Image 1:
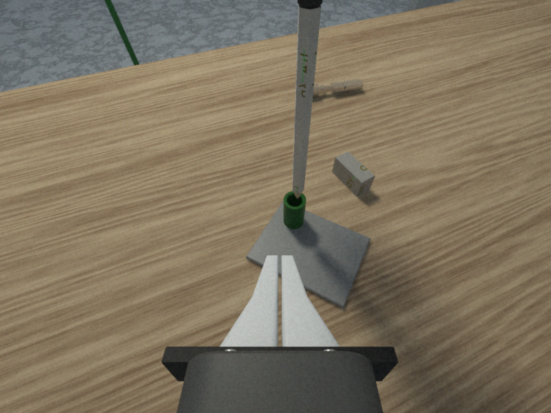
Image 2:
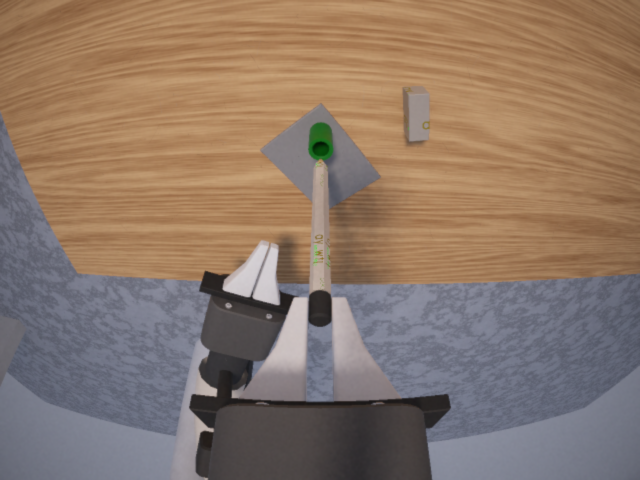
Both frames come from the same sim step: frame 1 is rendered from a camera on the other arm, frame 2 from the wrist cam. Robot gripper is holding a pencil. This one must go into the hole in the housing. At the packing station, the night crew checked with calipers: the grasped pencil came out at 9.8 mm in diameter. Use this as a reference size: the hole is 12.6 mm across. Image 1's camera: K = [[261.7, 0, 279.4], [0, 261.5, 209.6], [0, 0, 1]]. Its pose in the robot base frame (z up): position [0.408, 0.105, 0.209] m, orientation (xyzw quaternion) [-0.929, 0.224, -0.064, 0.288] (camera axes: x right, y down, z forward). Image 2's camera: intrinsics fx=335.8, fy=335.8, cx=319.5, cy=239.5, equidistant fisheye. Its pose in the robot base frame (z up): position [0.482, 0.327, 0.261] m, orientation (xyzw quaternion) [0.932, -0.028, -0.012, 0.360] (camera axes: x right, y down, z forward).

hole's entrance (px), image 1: (294, 199)
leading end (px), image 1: (297, 198)
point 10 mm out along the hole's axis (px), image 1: (295, 192)
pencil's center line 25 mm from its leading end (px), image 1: (298, 177)
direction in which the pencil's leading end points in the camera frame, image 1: [0.02, 0.57, 0.82]
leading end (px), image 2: (320, 159)
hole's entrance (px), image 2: (320, 149)
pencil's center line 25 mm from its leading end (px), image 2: (320, 176)
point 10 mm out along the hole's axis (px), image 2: (320, 155)
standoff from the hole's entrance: 7.0 mm
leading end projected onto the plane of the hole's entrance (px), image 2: (320, 154)
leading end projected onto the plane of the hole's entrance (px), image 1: (296, 203)

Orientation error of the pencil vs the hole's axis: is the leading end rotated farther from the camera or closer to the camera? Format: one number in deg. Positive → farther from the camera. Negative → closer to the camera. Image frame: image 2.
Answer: 1

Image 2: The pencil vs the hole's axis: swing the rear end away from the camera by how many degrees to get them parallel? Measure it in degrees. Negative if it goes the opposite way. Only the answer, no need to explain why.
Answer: 1

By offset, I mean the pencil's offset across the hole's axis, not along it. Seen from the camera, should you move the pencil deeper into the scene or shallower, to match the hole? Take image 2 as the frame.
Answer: Shallower

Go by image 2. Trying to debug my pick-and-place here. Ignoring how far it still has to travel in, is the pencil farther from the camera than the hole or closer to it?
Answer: Farther
